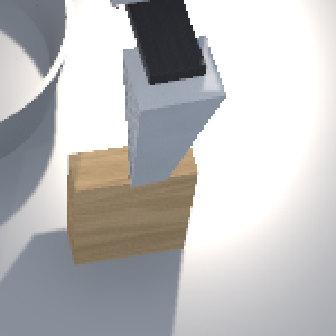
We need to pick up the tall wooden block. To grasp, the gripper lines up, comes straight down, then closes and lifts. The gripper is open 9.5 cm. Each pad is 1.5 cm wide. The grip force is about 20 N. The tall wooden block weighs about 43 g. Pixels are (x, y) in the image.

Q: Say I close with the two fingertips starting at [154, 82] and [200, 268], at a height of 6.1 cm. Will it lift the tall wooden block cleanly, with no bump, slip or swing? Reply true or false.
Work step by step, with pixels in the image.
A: Way in: clear.
The fingers overlap it by 1.1 cm from their tips.
Width at the pads: 1.8 cm
Once gripped, the pads press on it head-on.
Weight: about 43 g
Center of mass: [129, 203], 2.2 cm horizontally from the middle of where it's gripped
The pads can hold that.
Answer: true
